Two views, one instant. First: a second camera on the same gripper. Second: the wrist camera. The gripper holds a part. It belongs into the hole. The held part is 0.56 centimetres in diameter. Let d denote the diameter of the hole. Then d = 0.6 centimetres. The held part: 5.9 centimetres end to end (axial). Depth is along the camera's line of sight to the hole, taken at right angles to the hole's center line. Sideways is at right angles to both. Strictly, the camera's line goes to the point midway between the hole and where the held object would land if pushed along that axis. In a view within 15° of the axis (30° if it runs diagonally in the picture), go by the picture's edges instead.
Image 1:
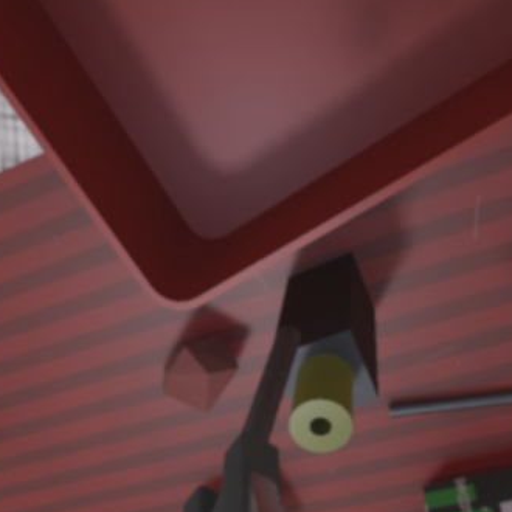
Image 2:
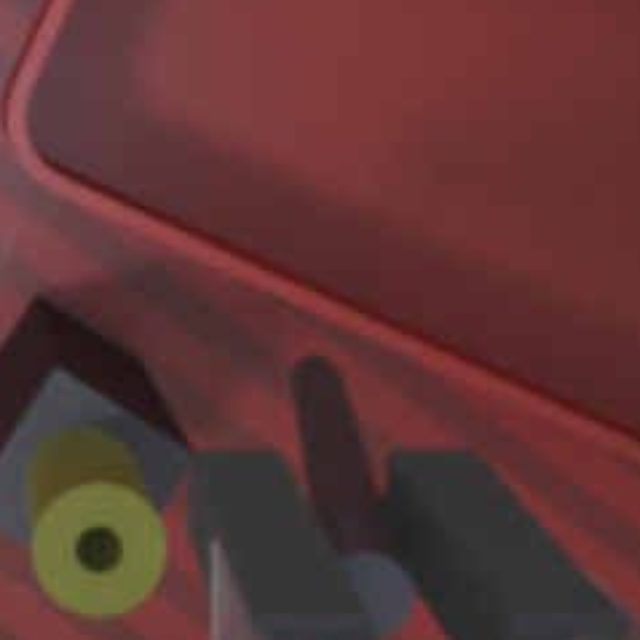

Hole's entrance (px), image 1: [320, 426]
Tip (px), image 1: [289, 335]
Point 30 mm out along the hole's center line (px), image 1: [314, 497]
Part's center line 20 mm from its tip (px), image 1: [269, 393]
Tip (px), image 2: [315, 379]
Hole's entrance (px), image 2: [99, 549]
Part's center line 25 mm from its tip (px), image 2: [331, 443]
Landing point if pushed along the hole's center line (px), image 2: [285, 352]
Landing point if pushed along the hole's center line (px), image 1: [293, 311]
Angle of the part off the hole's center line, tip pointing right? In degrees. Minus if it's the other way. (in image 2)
11
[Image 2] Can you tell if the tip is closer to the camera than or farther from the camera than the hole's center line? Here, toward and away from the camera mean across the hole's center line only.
Closer
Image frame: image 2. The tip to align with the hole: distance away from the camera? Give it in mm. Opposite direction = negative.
10
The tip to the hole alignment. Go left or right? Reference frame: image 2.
Left
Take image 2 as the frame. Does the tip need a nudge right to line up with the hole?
No
